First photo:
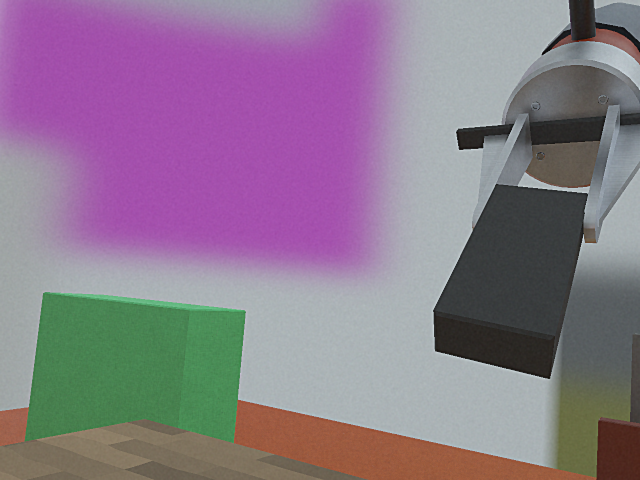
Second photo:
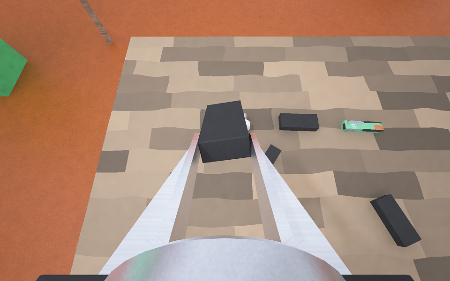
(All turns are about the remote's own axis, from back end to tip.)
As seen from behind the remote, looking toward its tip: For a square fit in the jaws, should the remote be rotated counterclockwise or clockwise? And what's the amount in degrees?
Clockwise, 9°

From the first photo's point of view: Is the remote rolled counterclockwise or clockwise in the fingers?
Clockwise

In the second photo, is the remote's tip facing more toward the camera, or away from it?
Away

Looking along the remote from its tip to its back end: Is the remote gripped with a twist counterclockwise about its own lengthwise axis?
No
